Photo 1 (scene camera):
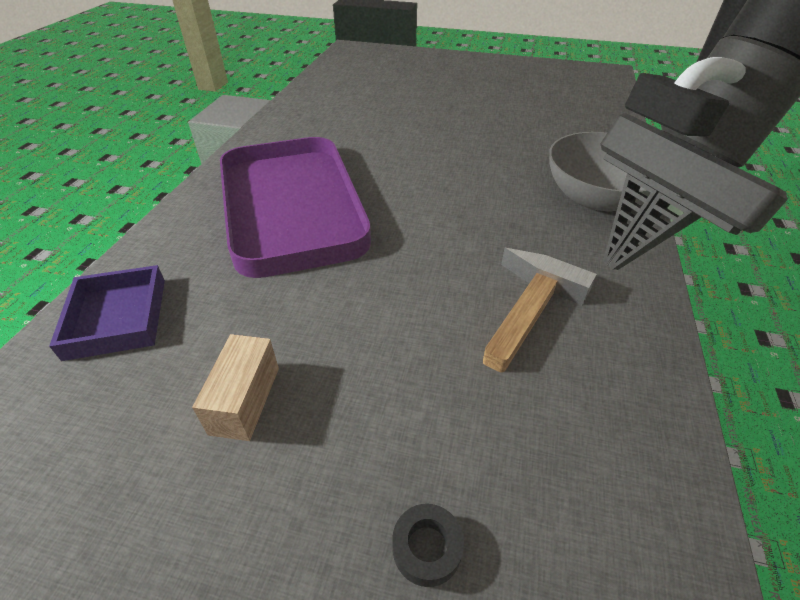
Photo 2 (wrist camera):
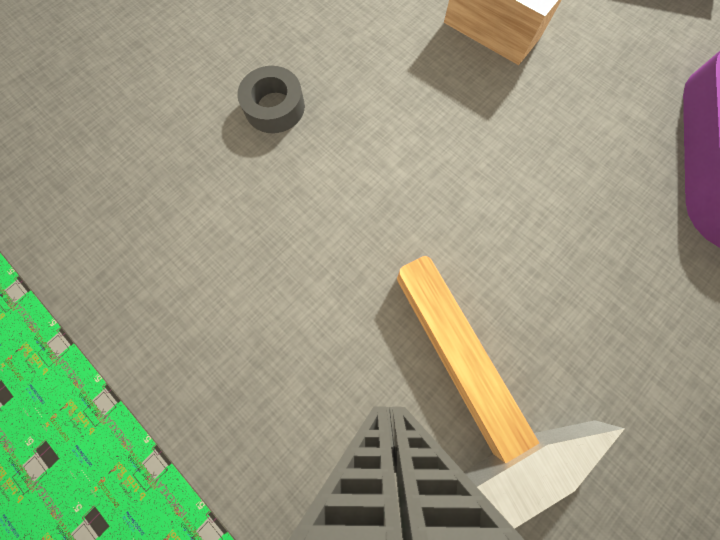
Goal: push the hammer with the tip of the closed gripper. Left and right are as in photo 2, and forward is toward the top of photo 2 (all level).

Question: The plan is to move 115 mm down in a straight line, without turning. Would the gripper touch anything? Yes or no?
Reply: No
